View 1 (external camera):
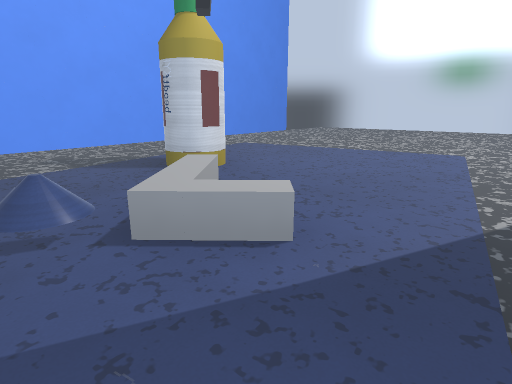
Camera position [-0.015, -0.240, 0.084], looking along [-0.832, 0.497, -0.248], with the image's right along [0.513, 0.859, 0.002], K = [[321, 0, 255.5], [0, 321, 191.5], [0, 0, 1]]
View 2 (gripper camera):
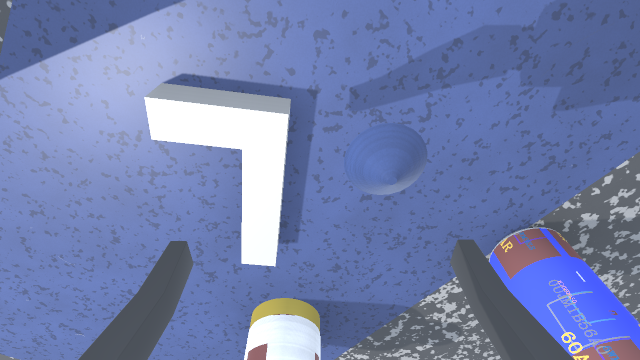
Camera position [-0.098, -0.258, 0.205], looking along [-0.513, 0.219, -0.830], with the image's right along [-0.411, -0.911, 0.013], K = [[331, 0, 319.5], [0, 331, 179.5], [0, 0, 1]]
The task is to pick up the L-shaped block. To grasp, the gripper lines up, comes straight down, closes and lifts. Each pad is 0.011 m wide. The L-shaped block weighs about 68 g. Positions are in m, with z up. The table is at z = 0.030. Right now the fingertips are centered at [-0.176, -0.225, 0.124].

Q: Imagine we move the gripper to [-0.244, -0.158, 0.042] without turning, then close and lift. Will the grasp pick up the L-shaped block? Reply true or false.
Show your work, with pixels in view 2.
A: Open fingertips: [206, 257] and [336, 256]
Their height above the table: 0.012 m
Way in: clear.
The fingers overlap it by 0.009 m from their tips.
Width at the pads: 0.022 m
Once gripped, the pads press on it head-on.
Weight: about 68 g
Center of mass: [247, 170], 0.068 m horizontally from the middle of where it's gripped
The pads can hold that.
Answer: true

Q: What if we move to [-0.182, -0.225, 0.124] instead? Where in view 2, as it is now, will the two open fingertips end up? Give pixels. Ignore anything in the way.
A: [199, 262] and [456, 261]

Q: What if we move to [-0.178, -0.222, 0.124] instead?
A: [184, 260] and [443, 258]
